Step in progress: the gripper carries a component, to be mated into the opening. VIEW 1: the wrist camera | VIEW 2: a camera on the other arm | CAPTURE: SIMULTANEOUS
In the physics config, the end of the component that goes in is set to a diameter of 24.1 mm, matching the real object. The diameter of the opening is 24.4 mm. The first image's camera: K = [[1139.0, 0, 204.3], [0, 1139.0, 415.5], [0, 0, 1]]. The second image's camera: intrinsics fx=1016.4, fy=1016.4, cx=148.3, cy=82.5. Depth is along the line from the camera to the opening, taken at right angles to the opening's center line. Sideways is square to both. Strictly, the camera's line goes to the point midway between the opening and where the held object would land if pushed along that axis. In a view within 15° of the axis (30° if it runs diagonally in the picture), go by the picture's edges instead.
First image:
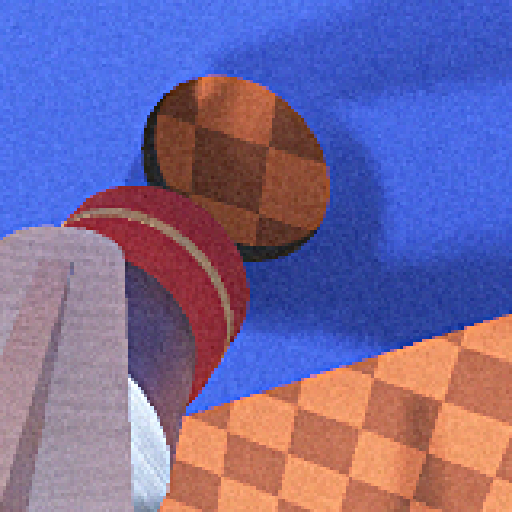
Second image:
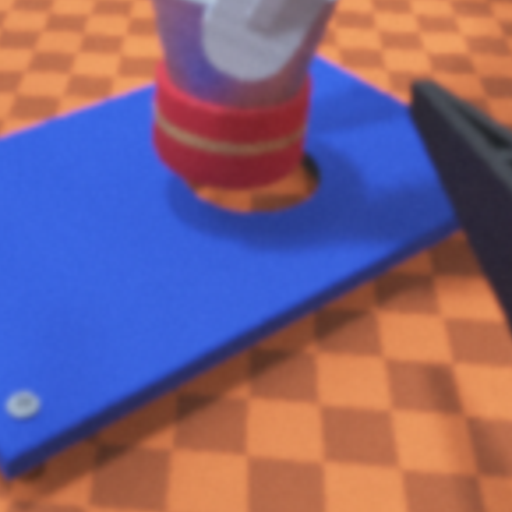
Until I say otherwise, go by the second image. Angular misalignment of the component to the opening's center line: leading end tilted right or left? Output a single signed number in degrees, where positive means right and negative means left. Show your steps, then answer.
Leading end at [226, 149]
10 mm back along its center line: [232, 95]
If it were straight, that would be at [229, 95]
The difference has a component of 2.2 px right
At about 6.46 px/mm, that's 2.2 / 6.46 = 0.3 mm
Its rear end leans asin(0.3 / 10) = 2° that way, so its leading end points left
Answer: -2

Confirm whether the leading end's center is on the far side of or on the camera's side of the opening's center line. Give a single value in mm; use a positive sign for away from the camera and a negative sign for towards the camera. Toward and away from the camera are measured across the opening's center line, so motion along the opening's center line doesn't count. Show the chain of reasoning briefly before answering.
The second image: leading end at [226, 149], opening at [250, 169]
The first image: leading end at [158, 272], opening at [232, 173]
Let g be the gap along the axis, d the offset away from the second image's camera, and s the offset to the right in the second image
s ≈ -4.2 mm
In the second image it looks 2.9 mm out along the axis: 0.83 g + 0.56 d + 0.01 s = 2.9
In the first image it looks 14.6 mm out along the axis: 0.59 g - 0.72 d - 0.37 s = 14.6
Solving: g = 10.2 mm, d = -9.8 mm
Answer: -9.8

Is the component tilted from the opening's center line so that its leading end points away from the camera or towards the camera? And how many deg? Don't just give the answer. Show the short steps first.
If it were straight, the component would be seen about 57° from end-on
It's seen about 58° from end-on
Its rear end leans 58 - 57 = 1° away from the camera, so its leading end points towards the camera
Answer: 1° towards
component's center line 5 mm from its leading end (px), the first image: [141, 293]
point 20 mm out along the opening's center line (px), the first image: [160, 258]
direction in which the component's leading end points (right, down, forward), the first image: [0.37, -0.60, 0.71]
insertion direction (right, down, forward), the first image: [0.40, -0.60, 0.69]
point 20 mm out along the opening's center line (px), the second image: [258, 68]
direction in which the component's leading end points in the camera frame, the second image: [-0.05, 0.88, 0.48]
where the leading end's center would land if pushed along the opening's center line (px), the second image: [223, 201]
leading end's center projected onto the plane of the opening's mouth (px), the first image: [193, 230]

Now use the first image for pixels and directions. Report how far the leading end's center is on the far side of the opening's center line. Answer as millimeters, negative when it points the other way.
10.6

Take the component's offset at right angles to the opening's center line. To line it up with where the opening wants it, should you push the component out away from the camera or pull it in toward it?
Pull in
